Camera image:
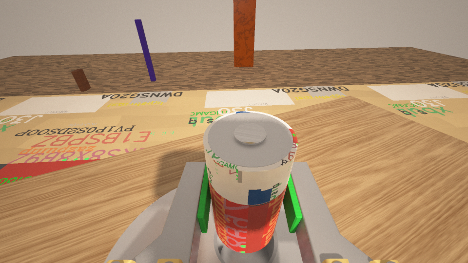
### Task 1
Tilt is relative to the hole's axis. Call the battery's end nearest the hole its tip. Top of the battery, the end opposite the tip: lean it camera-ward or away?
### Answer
Away
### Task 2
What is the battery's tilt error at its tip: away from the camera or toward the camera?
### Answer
The tip is off by 4° away from the camera.
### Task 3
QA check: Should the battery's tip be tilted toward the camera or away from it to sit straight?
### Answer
The tip should be tilted 4° toward the camera.
